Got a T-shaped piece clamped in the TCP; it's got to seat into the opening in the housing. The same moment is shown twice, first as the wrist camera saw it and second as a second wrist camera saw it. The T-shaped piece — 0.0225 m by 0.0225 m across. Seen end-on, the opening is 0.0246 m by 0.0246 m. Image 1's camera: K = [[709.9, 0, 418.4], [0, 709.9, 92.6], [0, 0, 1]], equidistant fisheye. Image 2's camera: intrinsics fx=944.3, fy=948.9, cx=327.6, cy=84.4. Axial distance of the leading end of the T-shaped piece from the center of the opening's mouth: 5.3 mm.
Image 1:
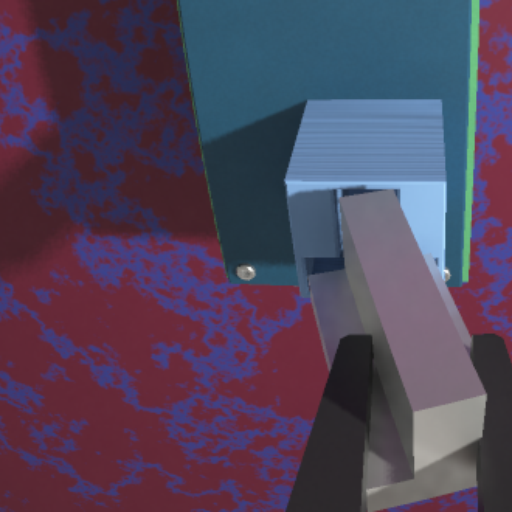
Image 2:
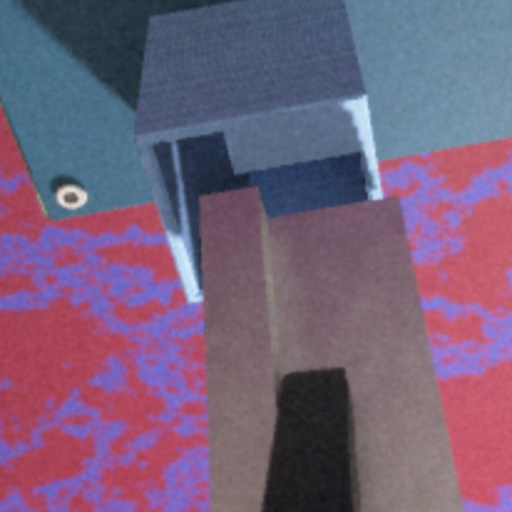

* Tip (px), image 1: (369, 245)
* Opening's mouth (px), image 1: (368, 245)
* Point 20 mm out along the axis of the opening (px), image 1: (361, 323)
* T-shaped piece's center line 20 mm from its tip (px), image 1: (398, 326)
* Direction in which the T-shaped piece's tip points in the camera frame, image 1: [-0.28, -0.45, 0.85]
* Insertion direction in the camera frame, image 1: [0.00, -0.46, 0.89]
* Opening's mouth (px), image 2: (271, 206)
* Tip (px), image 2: (310, 232)
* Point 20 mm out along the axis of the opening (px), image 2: (279, 324)
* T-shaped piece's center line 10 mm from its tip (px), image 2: (319, 305)
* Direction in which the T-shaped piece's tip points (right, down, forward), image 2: [-0.12, -0.74, 0.66]
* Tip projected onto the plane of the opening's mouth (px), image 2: (307, 204)
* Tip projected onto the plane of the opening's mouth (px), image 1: (370, 226)
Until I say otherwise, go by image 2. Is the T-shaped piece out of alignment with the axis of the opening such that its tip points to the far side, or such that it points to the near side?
Near side
